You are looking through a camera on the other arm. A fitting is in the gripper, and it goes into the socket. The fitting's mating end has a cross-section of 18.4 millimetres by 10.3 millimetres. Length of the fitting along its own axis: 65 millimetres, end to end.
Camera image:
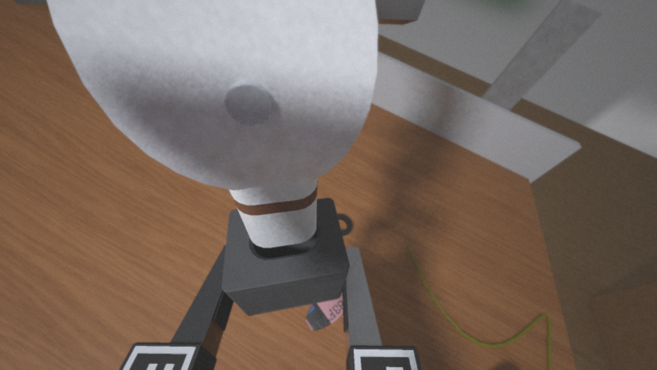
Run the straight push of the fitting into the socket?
Yes. It's lined up and straight, so slide it straight in.
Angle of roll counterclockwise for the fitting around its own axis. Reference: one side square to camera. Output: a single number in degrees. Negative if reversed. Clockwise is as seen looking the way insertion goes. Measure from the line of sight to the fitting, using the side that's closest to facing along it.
-5.9
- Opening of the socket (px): (285, 237)
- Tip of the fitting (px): (283, 229)
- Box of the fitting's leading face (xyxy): [252, 213, 314, 247]
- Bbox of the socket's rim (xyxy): [252, 219, 317, 256]
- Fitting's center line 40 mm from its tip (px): (257, 94)
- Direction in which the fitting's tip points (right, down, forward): [-0.05, 0.65, 0.75]
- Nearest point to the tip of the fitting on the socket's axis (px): (284, 229)
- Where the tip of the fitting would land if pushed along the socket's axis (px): (285, 236)
